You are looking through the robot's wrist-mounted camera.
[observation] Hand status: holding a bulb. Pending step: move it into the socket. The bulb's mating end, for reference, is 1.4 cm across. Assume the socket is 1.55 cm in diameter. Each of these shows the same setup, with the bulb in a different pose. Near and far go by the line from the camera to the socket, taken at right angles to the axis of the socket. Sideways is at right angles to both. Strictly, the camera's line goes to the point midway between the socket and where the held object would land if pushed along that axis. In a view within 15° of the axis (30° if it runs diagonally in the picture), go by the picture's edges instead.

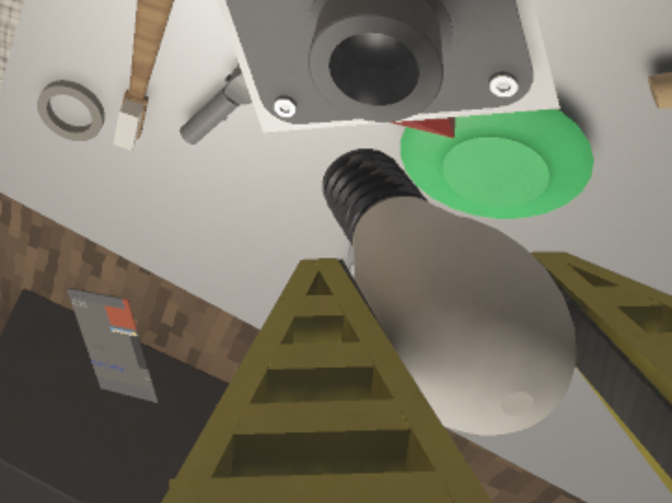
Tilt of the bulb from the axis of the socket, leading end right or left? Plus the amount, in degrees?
26° left

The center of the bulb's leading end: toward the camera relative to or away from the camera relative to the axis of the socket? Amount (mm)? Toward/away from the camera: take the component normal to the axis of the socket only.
12.0 mm away
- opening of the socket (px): (372, 69)
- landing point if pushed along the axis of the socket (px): (365, 123)
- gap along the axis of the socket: 17.8 mm

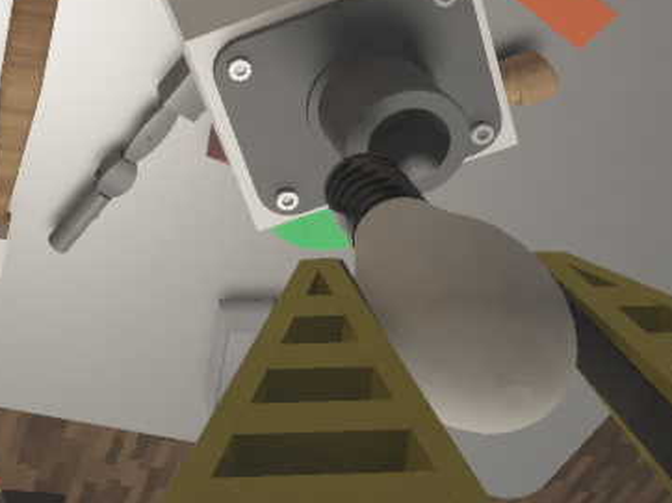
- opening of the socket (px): (409, 145)
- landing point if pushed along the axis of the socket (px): (337, 152)
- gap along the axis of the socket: 10.8 mm

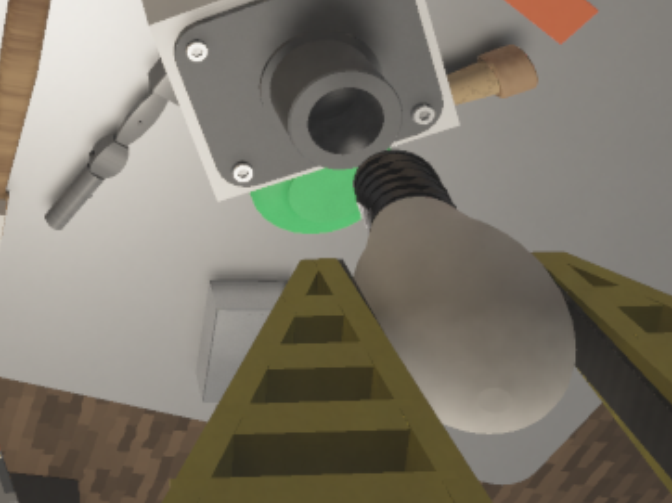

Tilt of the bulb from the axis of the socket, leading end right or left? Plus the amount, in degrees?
7° right

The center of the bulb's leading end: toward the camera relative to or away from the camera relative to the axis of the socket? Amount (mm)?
1.7 mm toward
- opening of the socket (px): (345, 121)
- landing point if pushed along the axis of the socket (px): (344, 113)
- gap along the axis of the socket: 23.8 mm

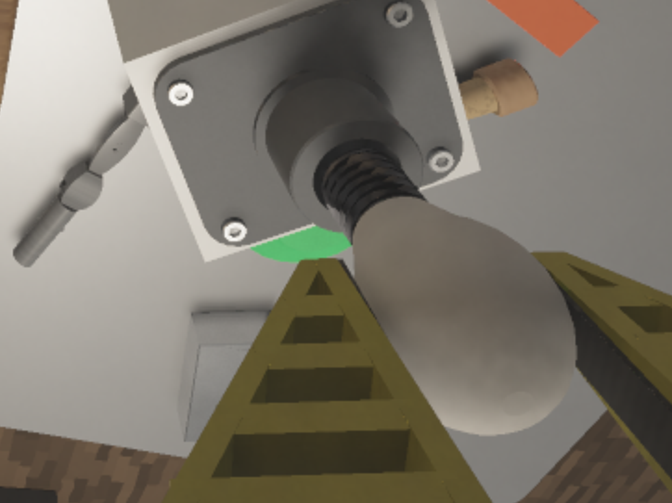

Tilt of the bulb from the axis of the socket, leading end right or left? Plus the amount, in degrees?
0°

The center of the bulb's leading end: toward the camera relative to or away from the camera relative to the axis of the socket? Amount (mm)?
0.0 mm
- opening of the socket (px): (357, 178)
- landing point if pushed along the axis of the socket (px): (357, 178)
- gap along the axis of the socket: 0.9 mm

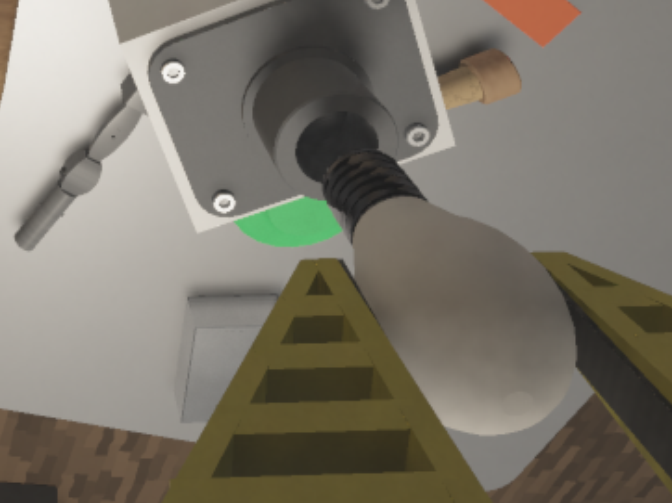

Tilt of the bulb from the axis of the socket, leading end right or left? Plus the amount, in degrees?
0°

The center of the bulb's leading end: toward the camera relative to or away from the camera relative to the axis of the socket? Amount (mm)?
0.0 mm
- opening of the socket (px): (336, 148)
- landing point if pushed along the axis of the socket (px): (336, 148)
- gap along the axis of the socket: 10.2 mm

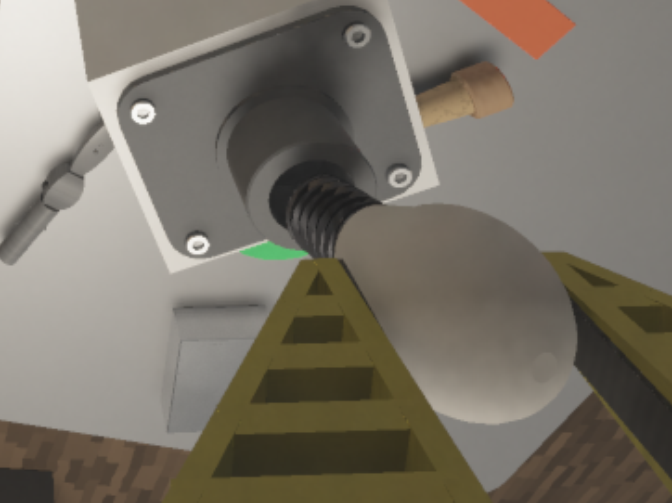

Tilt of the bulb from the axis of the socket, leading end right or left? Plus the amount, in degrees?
19° left

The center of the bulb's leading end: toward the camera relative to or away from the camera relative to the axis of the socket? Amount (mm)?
0.2 mm away
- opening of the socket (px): (312, 197)
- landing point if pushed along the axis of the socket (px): (312, 198)
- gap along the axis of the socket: 3.4 mm

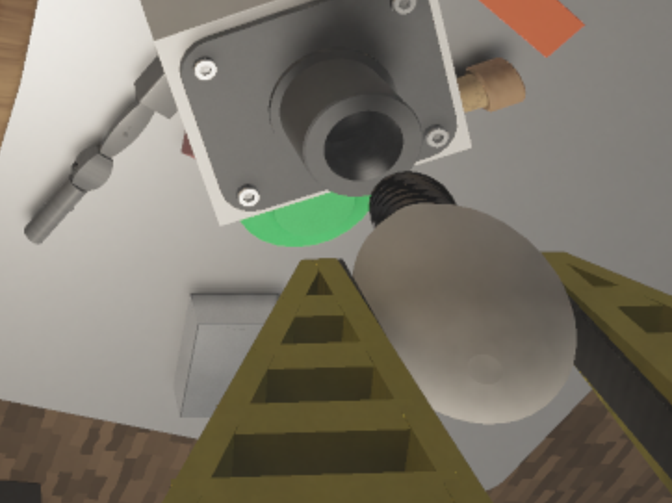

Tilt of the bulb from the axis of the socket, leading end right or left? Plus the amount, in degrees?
6° right

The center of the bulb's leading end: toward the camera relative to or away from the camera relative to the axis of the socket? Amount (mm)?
2.0 mm away
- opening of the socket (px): (363, 146)
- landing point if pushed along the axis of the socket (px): (368, 153)
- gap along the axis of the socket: 16.7 mm

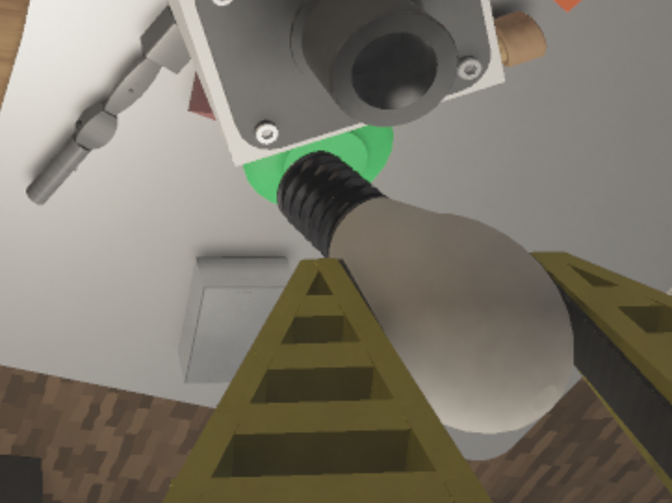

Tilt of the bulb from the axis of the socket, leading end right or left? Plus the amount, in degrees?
14° left

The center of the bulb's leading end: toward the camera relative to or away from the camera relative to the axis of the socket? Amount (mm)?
0.8 mm away
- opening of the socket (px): (394, 71)
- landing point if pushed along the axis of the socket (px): (287, 145)
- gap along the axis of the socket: 11.6 mm
